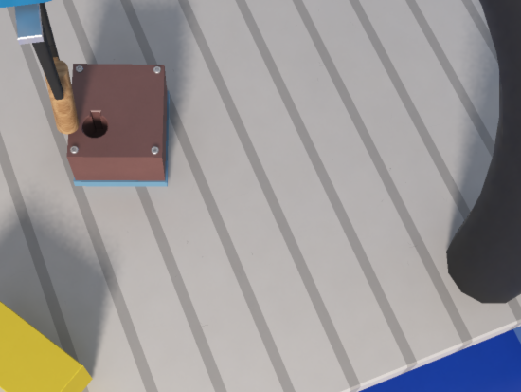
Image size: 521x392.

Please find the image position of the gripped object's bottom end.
(67, 125)
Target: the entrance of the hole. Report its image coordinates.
(94, 125)
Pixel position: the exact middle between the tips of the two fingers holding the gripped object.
(57, 79)
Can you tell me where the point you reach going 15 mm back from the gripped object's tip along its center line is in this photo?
(65, 112)
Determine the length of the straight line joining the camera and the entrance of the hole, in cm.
64.2 cm
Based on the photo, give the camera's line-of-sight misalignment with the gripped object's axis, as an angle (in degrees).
37.9°
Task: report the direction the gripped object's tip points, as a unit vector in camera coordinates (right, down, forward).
[-0.06, 0.46, 0.88]
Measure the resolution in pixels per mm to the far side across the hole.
1.2
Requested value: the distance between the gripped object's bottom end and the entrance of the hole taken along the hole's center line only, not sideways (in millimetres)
1.8 mm
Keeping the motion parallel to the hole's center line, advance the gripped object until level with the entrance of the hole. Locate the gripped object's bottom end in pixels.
(68, 126)
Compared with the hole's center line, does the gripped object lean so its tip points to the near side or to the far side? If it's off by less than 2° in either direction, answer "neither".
near side
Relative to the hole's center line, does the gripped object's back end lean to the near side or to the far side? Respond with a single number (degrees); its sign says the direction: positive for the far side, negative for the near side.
7.5
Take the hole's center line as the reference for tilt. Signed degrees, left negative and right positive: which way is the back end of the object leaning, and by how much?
+4.0°
